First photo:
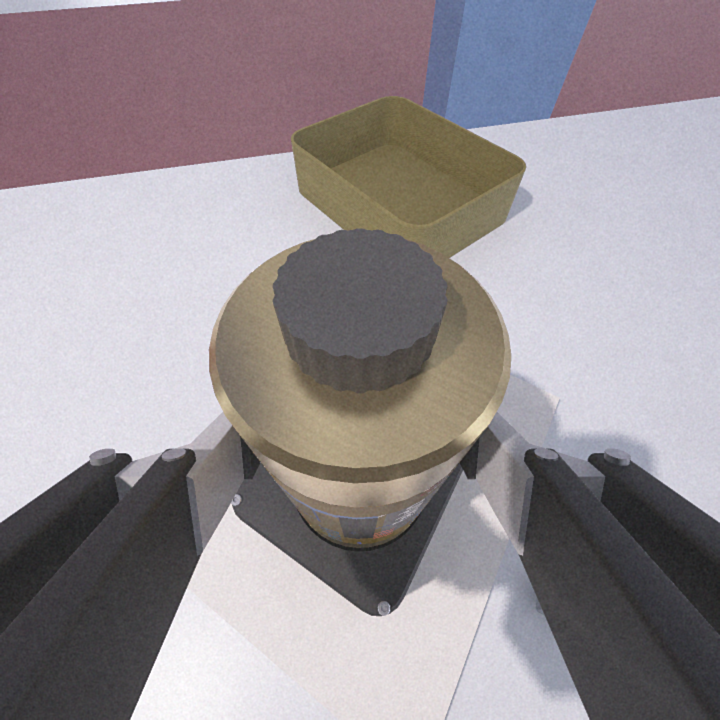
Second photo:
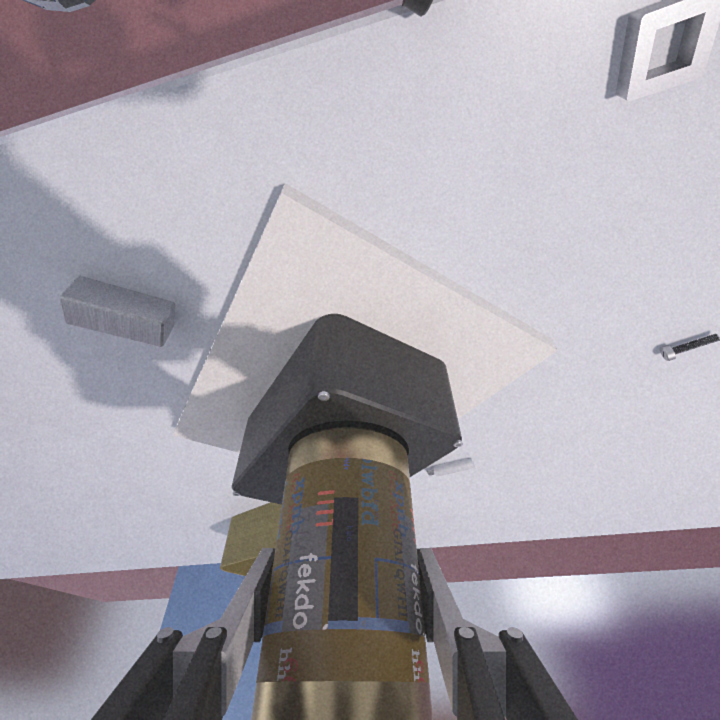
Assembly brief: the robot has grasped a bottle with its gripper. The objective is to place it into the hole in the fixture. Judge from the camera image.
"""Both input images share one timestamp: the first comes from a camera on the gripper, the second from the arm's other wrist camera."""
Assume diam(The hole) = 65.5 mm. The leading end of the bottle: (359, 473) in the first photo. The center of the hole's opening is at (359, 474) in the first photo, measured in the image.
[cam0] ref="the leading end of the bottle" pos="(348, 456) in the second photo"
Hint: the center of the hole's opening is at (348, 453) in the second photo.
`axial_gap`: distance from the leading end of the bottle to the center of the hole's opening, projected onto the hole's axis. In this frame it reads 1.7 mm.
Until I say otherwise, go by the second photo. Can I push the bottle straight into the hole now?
Yes. It's lined up and straight, so push it straight in.
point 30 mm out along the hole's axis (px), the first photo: (359, 455)
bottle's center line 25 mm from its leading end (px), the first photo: (359, 457)
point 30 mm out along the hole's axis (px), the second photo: (347, 509)
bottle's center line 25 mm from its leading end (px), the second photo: (347, 502)
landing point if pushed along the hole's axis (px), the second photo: (348, 453)
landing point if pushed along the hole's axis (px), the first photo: (360, 474)

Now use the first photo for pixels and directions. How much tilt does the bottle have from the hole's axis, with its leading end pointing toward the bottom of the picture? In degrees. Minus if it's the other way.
0
